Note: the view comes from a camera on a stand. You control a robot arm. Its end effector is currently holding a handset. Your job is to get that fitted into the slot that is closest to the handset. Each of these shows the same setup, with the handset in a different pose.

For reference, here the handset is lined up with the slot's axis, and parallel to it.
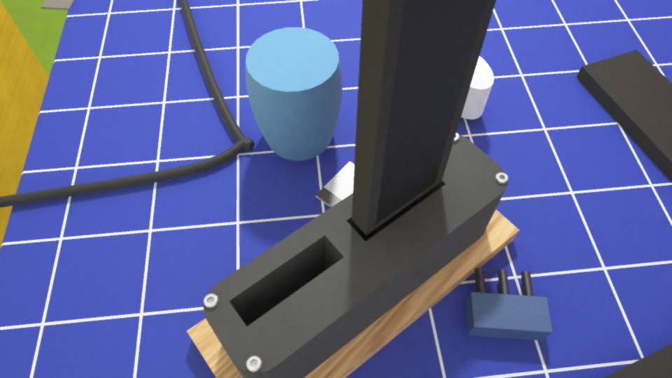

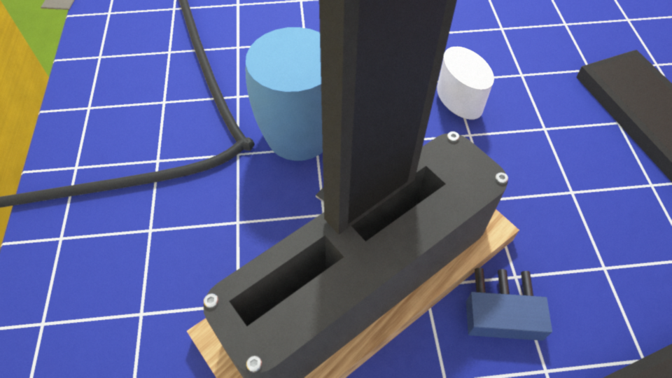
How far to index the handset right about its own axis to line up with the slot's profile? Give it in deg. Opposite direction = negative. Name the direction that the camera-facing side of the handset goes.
-1
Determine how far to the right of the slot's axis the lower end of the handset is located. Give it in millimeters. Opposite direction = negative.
-12.2
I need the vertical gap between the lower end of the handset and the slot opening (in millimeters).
0.2 mm
